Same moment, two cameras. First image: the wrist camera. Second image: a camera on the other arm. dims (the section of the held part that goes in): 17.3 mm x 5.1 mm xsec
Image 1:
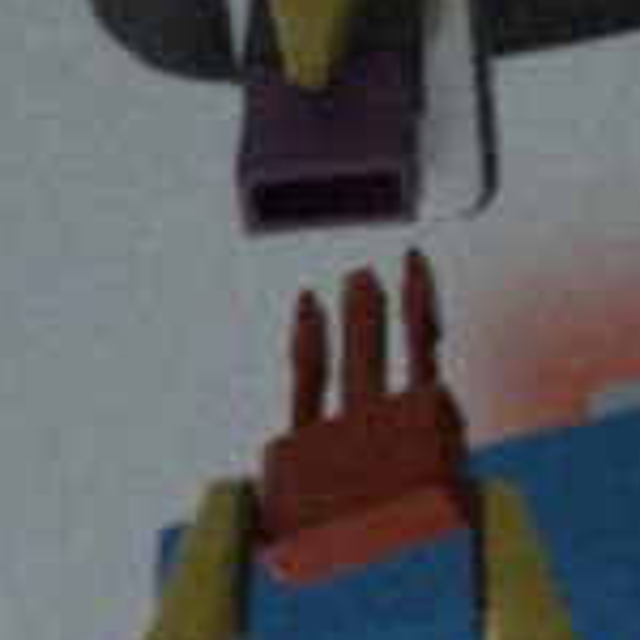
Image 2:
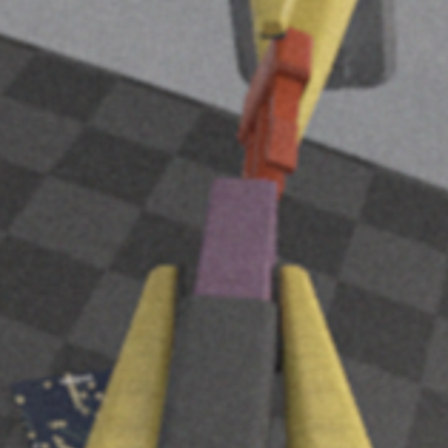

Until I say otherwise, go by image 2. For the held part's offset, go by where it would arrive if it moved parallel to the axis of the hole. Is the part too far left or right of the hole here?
right
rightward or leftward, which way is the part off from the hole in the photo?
rightward
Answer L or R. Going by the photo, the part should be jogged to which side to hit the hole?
L
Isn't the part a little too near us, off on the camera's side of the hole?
No
